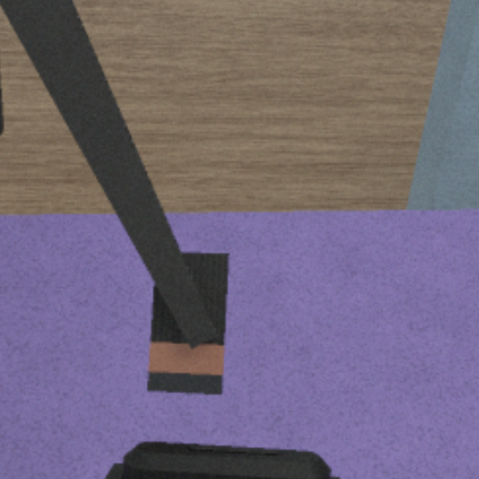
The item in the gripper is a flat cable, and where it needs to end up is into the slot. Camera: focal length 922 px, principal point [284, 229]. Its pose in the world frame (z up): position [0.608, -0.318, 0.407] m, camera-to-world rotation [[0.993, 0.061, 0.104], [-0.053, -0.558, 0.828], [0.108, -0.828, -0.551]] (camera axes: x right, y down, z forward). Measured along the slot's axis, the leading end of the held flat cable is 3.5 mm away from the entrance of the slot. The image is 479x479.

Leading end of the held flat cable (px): [184, 393]
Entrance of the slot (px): [235, 451]
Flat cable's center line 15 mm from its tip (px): [188, 319]
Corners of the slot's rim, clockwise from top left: [190, 447], [279, 452], [279, 455], [190, 449]
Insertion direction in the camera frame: [-0.08, 0.98, 0.16]
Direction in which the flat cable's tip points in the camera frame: [-0.04, 0.99, -0.13]
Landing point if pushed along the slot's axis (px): [183, 409]

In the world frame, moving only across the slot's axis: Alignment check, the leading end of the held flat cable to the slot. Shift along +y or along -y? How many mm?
-y, 18.5 mm

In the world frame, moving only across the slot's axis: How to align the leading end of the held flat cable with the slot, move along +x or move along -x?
+x

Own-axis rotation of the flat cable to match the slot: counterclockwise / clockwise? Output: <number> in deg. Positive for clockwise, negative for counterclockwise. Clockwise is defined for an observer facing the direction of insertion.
-12

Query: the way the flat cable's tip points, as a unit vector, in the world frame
[0.00, -0.66, -0.75]

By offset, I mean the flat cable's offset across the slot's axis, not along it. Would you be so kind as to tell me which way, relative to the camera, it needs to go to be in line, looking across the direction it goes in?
Toward the camera

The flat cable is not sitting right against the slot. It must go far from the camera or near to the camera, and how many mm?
Near to the camera, by 20.0 mm.

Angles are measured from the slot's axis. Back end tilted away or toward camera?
away

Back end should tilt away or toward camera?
toward

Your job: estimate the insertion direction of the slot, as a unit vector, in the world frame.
[0.00, -0.41, -0.91]

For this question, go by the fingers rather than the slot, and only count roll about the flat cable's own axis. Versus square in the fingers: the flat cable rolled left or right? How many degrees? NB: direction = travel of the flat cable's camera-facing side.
Left, 12°
